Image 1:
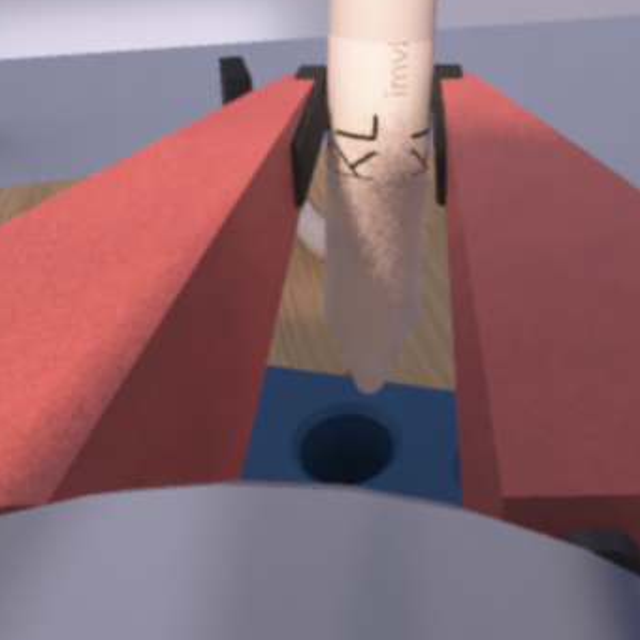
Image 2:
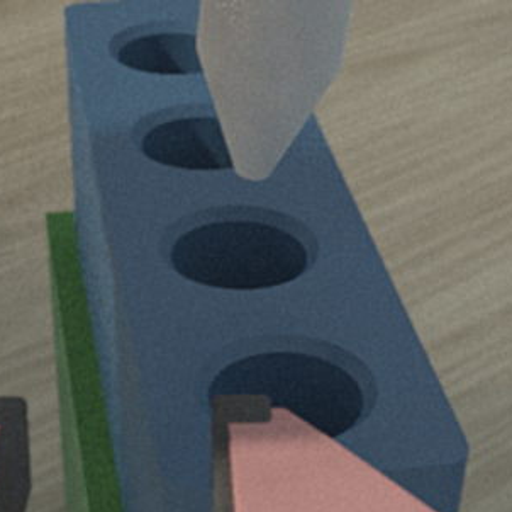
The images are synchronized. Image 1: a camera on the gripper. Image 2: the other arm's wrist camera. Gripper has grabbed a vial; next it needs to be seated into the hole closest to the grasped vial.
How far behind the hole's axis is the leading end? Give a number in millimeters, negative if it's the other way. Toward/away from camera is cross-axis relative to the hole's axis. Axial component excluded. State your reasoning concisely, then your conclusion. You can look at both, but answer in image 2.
Image 2: leading end at (252, 171), hole at (239, 245)
Image 1: leading end at (369, 386), hole at (346, 441)
Let g be the gap along the axis, d the offset away from image 2's camera, and s the offset to the right in image 2
s ≈ 1.8 mm
In image 2 it looks 11.8 mm out along the axis: 0.86 g + 0.52 d = 11.8
In image 1 it looks 5.7 mm across the axis (right is positive): -0.87 d + 0.49 s = 5.7
Solving: g = 17.1 mm, d = -5.5 mm
Answer: -5.5

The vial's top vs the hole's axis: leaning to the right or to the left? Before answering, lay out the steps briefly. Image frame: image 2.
Leading end at (252, 171)
20 mm back along its center line: (269, 52)
If it were straight, that would be at (256, 51)
The difference has a component of 12.6 px to the right
At about 6.63 px/mm, that's 12.6 / 6.63 = 1.9 mm
Its top leans asin(1.9 / 20) = 5° that way, so its leading end points to the left
Answer: Right
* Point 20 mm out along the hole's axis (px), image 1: (344, 374)
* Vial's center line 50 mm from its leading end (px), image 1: (376, 188)
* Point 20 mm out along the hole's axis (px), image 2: (242, 137)
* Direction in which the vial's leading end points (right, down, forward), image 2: [-0.11, 0.75, 0.65]
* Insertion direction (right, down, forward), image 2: [-0.02, 0.76, 0.65]
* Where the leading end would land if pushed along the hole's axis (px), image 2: (249, 263)
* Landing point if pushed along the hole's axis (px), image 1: (370, 443)
